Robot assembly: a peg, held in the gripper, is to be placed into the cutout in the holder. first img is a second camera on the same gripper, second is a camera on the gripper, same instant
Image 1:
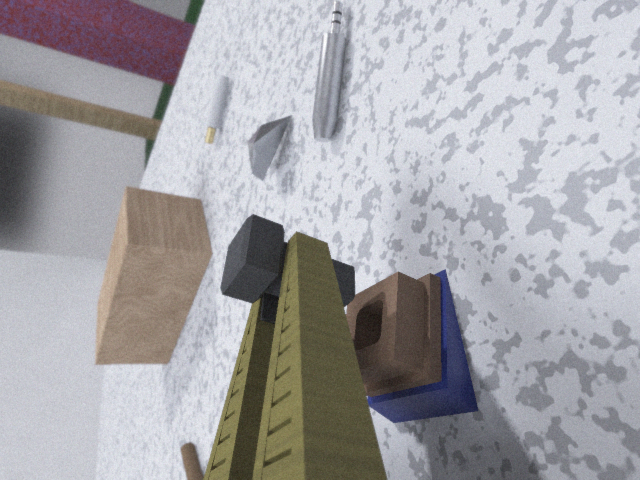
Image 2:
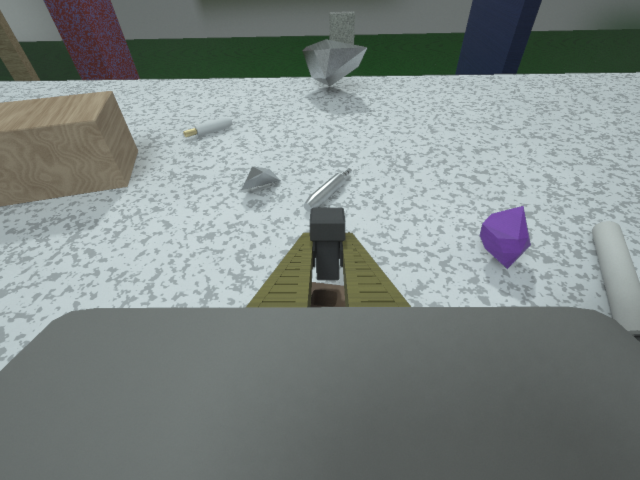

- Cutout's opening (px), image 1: (368, 325)
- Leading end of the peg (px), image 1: (344, 290)
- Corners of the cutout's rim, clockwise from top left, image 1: (357, 310), (383, 297), (380, 341), (353, 351)
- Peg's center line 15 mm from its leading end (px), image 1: (288, 271)
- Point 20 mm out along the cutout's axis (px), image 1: (295, 298)
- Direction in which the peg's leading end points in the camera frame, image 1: [0.87, 0.33, 0.37]
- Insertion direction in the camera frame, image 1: [0.85, 0.37, 0.37]
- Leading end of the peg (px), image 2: (327, 274)
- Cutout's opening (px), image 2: (324, 297)
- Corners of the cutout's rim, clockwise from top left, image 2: (313, 288), (338, 291), (335, 307), (308, 304)
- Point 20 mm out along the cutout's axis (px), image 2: (325, 256)
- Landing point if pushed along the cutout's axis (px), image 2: (327, 289)
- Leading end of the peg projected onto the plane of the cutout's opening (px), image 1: (370, 300)

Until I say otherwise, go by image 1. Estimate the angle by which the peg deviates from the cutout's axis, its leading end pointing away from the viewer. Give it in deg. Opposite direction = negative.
-1

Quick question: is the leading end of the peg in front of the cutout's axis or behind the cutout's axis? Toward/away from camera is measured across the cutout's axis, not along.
Behind

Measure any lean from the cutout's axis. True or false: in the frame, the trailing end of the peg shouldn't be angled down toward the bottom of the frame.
True

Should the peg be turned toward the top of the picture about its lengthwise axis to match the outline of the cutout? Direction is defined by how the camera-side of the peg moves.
No

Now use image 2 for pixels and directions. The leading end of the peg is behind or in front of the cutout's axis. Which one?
Behind

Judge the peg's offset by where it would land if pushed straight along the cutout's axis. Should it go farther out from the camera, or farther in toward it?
Farther in toward the camera, 6 mm.
